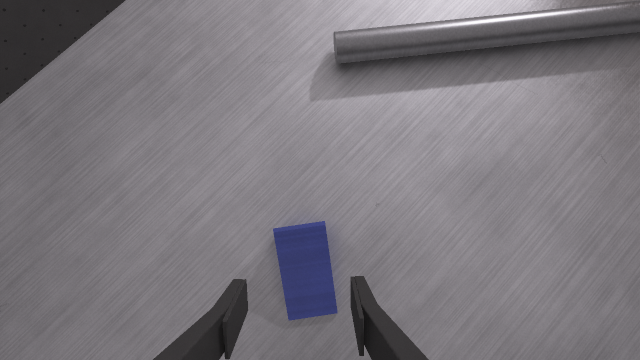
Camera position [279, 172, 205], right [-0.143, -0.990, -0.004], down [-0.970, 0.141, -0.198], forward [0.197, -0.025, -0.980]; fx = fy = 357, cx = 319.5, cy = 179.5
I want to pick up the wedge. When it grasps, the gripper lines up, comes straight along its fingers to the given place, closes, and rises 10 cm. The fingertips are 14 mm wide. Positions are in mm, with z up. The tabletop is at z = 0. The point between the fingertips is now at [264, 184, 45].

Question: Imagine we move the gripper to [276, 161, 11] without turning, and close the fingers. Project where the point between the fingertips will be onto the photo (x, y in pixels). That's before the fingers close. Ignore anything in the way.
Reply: [343, 255]

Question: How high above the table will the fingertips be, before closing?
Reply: 11 mm

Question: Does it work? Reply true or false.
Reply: false

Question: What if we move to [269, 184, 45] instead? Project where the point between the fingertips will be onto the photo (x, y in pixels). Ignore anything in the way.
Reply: [297, 280]

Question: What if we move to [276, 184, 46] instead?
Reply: [295, 263]

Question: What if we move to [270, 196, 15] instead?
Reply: [277, 278]
